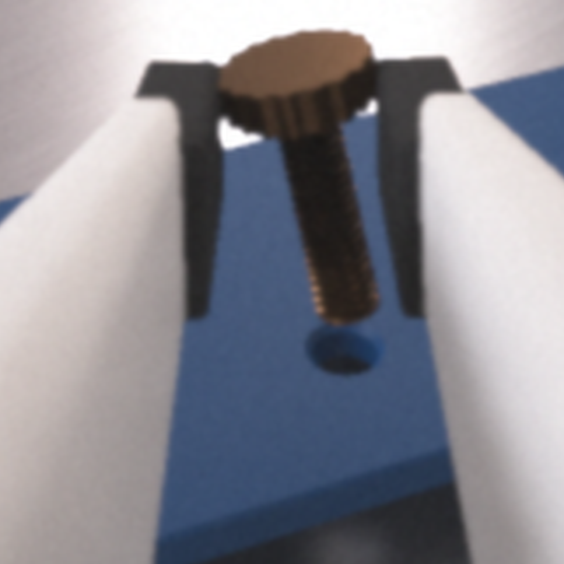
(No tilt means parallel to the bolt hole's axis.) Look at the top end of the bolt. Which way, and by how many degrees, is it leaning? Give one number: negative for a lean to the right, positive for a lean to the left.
+10.7°

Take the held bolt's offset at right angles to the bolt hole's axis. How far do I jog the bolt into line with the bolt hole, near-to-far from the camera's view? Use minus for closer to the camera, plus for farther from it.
+5.8 mm

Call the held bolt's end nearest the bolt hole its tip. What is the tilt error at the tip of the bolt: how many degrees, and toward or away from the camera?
7.2° toward the camera

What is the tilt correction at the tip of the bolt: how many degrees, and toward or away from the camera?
7.2° away from the camera

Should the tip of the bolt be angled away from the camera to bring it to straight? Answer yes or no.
yes
